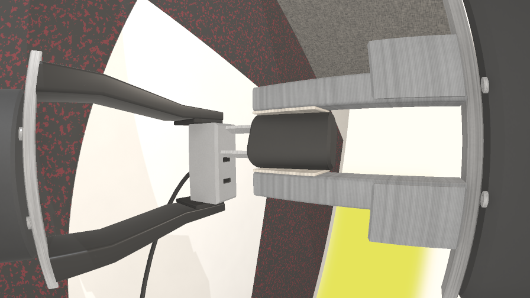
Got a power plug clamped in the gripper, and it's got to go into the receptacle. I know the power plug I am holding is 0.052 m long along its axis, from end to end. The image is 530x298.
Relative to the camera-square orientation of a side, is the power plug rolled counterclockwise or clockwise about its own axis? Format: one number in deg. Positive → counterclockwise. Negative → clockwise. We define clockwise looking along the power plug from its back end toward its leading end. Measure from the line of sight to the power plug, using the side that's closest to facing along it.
-21
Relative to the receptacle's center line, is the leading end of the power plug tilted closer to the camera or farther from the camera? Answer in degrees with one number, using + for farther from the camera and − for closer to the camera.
-1
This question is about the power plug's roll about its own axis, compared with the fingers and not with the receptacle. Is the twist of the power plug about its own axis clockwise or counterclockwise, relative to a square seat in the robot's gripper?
clockwise
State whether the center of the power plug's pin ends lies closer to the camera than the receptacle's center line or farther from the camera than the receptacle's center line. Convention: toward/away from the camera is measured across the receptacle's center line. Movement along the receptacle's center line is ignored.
closer
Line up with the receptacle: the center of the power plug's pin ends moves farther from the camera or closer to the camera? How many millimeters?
farther, 21.0 mm
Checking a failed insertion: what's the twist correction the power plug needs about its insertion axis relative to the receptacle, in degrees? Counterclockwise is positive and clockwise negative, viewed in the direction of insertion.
21°
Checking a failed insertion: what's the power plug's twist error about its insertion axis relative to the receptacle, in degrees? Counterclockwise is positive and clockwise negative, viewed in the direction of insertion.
-21°
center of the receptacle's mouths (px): (226, 170)
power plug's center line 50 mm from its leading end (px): (328, 141)
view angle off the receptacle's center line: 56°
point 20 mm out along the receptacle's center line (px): (256, 171)
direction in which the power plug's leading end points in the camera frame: [-0.91, -0.01, 0.42]
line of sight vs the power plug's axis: 56°
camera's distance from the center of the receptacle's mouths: 14.7 cm
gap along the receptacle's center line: 13.2 mm
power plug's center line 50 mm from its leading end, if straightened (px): (327, 141)
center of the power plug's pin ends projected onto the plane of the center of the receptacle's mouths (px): (205, 142)
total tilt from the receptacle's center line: 1°
